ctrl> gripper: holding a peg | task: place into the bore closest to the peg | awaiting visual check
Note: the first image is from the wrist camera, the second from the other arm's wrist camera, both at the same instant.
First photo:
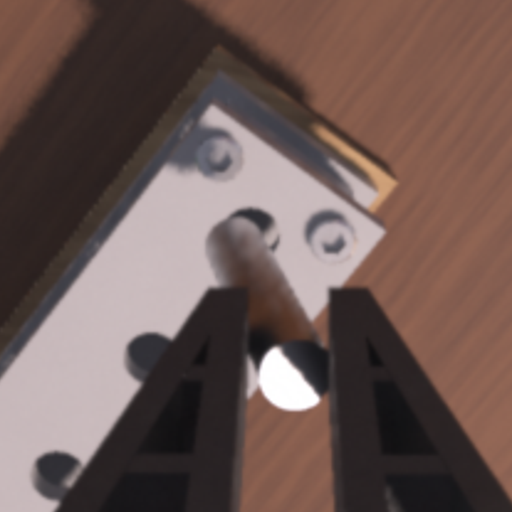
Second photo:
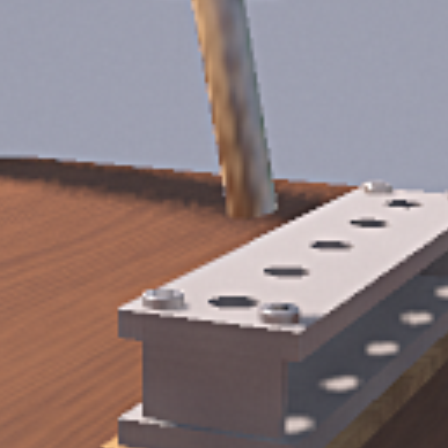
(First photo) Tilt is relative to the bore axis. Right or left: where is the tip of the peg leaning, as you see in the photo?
left
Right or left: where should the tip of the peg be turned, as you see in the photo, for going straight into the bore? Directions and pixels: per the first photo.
right
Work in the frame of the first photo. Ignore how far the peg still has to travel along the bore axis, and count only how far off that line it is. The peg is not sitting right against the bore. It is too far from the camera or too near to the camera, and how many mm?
Too near to the camera, by 3.7 mm.
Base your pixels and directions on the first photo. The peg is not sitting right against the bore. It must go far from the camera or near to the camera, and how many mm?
Far from the camera, by 3.7 mm.
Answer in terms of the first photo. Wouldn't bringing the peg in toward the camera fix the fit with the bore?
No
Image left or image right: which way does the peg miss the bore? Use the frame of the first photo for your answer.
Image left
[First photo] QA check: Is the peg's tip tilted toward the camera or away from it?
The tip is tilted 1.6° away from the camera.
